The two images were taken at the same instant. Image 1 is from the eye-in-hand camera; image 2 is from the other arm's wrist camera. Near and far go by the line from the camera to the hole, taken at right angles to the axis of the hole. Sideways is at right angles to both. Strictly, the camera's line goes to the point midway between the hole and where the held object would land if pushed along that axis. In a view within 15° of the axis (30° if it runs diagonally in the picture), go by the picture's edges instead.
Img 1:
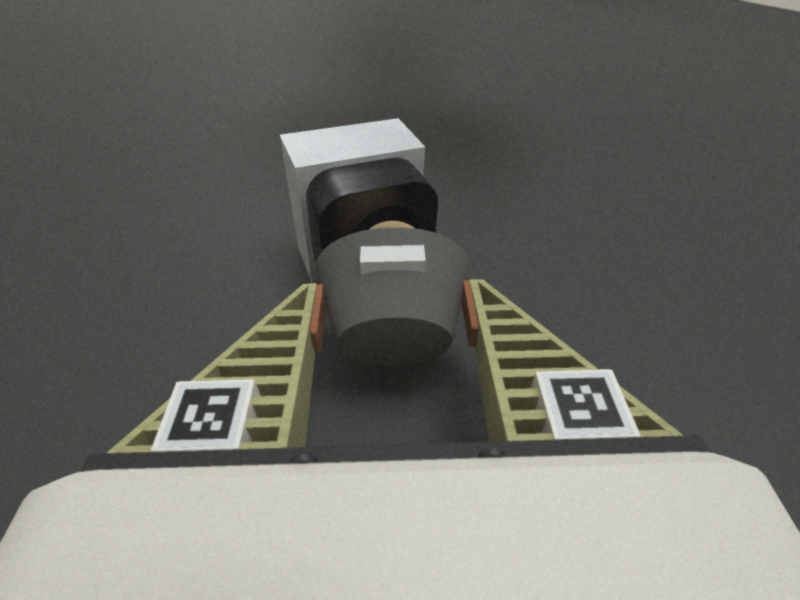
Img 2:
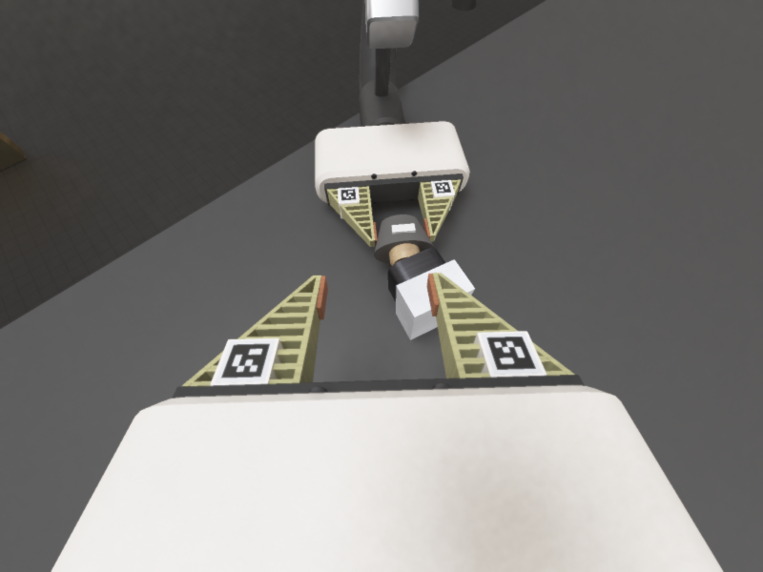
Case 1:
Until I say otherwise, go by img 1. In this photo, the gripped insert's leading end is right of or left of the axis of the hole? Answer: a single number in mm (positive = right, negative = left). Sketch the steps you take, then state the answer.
Leading end at (392, 246), hole at (386, 238)
Gap along the axis ≈ 5.1 mm
Pushed straight in, it lands at (386, 237)
Its miss has a component of 0.5 px right
Scale that way ≈ 3.01 px/mm
Offset = 0.5 / 3.01 = 0.2 mm
Answer: 0.2
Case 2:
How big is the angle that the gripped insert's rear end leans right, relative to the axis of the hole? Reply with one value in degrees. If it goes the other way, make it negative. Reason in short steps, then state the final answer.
Leading end at (392, 246)
30 mm back along its center line: (394, 313)
If it were straight, that would be at (430, 307)
The difference has a component of 33.8 px left
At about 3.56 px/mm, that's 33.8 / 3.56 = 9.5 mm
Its rear end leans asin(9.5 / 30) = 18° that way, so its leading end points right
Answer: -18
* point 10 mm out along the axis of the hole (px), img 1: (397, 256)
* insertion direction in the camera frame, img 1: [-0.37, -0.65, 0.66]
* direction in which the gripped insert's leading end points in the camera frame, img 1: [-0.03, -0.71, 0.71]
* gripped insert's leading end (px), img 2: (406, 264)
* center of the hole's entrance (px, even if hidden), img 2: (409, 269)
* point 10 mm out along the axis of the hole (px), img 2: (403, 259)
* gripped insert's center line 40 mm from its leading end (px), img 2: (399, 223)
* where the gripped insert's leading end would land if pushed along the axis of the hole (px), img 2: (409, 269)
